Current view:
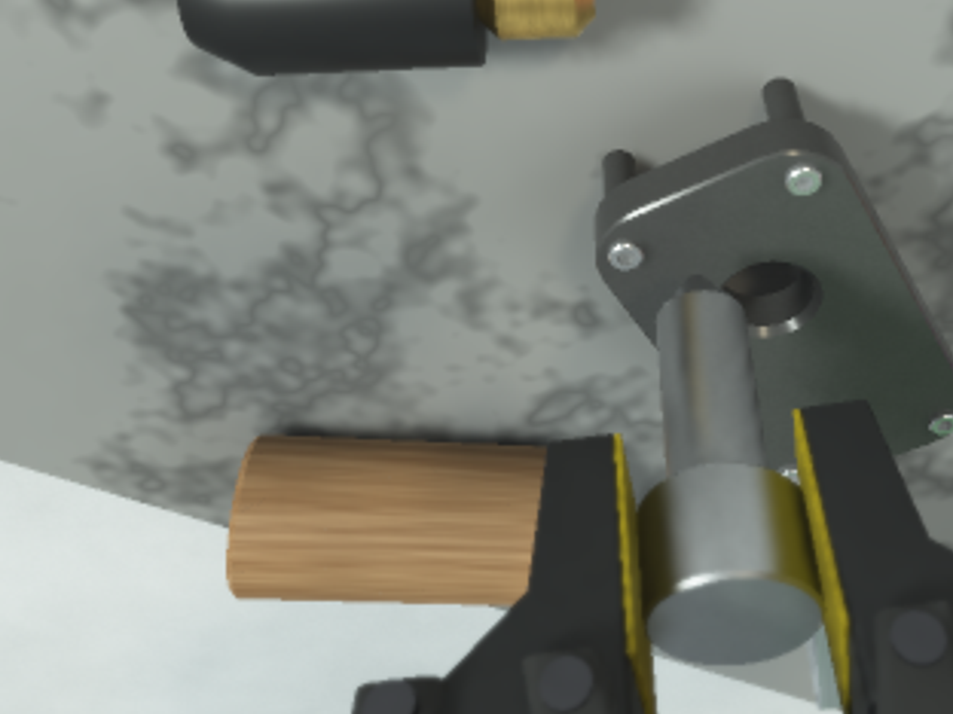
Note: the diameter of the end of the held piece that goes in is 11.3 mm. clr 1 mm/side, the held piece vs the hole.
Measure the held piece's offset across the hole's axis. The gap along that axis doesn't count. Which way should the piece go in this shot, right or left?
It should go right.
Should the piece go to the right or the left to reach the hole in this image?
The right
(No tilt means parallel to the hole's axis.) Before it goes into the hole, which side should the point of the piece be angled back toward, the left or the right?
It should be angled back toward the left.
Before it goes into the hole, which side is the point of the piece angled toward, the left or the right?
It's angled toward the right.
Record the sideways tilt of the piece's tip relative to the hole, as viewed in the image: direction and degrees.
Right, 2°
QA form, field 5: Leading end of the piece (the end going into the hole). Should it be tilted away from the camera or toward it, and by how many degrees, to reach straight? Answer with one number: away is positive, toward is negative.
2°
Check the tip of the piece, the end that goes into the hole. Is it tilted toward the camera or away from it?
Toward the camera
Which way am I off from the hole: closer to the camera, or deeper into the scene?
Closer to the camera.
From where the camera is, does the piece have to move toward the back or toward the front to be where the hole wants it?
back
